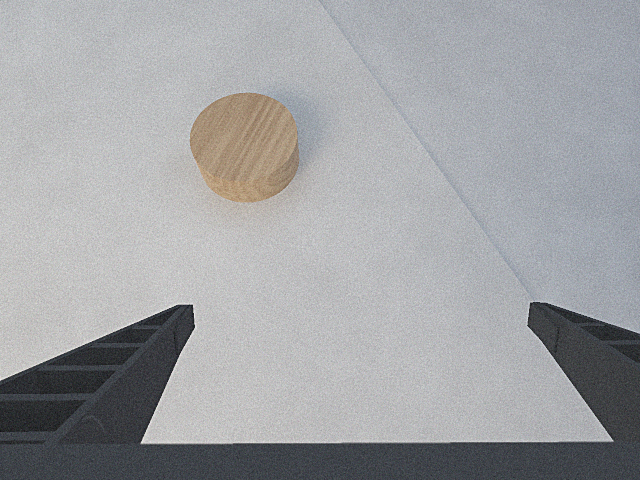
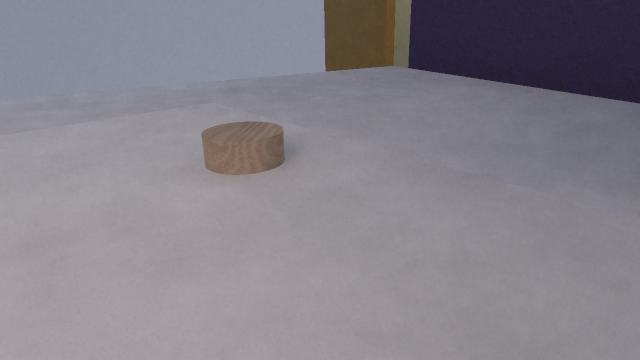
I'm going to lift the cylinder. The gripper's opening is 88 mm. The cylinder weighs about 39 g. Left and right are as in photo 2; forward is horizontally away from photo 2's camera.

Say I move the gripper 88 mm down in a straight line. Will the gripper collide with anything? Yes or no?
No
